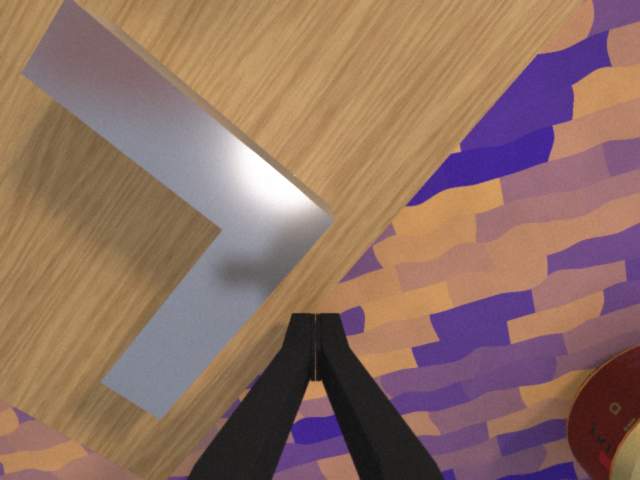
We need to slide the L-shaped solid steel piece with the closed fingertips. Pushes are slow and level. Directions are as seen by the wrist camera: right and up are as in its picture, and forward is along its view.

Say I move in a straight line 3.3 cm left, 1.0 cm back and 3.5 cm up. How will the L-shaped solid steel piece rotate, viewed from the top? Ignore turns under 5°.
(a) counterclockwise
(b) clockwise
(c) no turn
c
